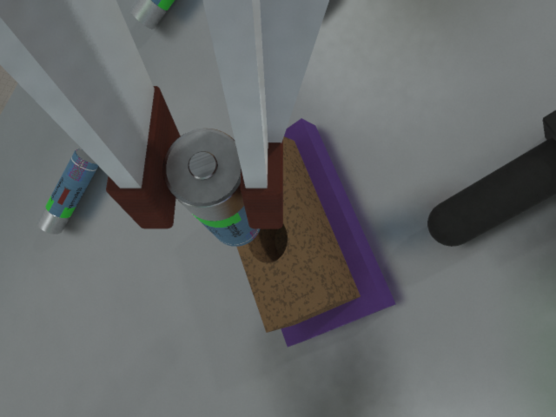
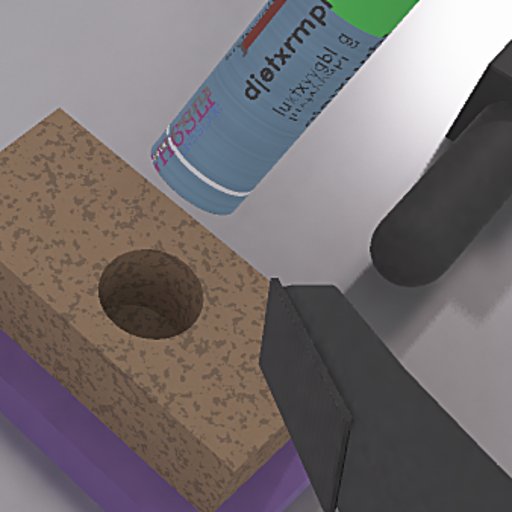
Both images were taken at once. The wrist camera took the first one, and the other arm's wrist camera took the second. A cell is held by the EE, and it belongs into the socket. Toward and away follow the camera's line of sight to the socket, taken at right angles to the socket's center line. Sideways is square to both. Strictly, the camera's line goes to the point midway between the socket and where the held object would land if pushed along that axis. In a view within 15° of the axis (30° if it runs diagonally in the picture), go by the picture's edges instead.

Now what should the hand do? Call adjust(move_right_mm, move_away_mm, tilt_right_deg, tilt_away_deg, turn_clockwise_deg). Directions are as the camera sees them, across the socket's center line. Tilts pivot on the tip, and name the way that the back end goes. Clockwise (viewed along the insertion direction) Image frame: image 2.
adjust(-0.4, -7.5, -19, -27, 0)
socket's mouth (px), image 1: (267, 238)
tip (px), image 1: (236, 221)
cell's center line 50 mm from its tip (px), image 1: (214, 184)
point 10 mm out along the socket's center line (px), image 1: (253, 238)
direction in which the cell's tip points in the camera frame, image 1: [0.02, 0.22, 0.98]
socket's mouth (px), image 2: (150, 293)
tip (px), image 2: (192, 179)
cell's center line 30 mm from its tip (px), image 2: (304, 46)
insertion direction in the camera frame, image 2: [-0.03, 0.47, 0.88]
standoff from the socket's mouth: 27 mm
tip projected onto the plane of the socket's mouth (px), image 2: (163, 263)
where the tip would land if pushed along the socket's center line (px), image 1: (277, 225)
